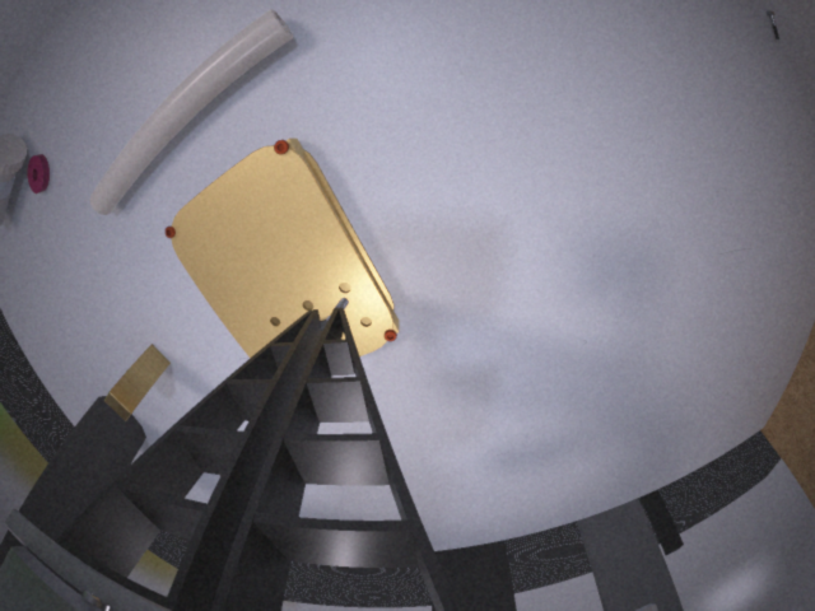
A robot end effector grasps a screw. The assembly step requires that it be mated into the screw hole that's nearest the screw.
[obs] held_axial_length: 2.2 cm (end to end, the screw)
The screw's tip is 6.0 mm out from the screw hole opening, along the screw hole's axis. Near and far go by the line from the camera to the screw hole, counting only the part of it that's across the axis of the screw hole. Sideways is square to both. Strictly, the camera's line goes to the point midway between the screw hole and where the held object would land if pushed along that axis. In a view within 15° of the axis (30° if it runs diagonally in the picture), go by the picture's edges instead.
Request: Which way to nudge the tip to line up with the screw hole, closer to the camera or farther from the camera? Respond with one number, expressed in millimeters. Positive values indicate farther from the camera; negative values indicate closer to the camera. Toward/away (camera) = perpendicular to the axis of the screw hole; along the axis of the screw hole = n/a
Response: -3.1
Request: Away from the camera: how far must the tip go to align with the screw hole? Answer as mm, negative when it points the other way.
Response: -3.1
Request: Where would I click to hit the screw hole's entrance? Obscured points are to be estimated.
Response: (345, 287)
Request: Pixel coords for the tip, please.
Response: (344, 301)
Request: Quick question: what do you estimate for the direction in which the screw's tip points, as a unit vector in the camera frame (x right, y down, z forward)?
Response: [0.14, -0.45, 0.88]
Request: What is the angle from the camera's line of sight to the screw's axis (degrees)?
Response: 32°
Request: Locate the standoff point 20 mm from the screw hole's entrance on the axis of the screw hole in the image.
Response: (336, 309)
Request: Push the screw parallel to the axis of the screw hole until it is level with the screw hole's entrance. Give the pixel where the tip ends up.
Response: (346, 295)
